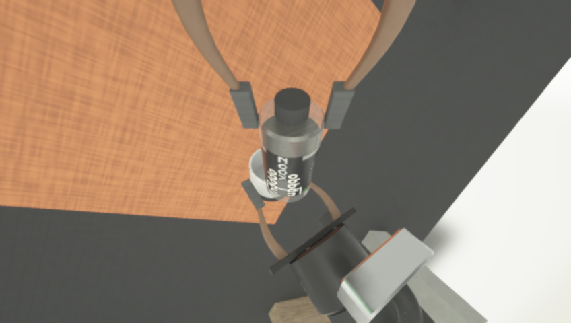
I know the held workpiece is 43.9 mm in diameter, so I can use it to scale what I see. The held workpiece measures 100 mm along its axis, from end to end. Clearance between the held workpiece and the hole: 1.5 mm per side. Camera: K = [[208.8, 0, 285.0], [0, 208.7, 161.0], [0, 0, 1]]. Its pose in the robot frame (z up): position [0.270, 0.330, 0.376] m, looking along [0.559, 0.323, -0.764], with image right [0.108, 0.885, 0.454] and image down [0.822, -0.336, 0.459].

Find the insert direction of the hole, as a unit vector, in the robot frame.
[0.92, 0.00, -0.39]
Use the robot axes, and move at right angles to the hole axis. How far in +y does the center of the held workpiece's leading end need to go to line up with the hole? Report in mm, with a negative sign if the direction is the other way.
0
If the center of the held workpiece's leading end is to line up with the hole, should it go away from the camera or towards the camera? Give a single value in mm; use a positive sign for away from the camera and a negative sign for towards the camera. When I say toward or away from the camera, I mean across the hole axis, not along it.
29
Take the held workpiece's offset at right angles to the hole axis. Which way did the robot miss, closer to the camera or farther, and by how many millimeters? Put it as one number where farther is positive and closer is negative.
-29 mm
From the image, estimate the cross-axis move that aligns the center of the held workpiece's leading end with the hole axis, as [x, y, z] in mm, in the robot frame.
[-13.3, -0.4, -31.5]
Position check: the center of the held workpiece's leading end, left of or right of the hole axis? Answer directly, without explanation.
Right
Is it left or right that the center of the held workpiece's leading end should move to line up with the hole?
Left
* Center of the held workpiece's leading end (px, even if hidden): (287, 182)
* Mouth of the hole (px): (272, 163)
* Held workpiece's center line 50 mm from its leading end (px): (289, 150)
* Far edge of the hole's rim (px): (274, 147)
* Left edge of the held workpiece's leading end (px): (267, 181)
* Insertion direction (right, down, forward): [-0.08, 0.58, 0.81]
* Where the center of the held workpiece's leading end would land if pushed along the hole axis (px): (286, 188)
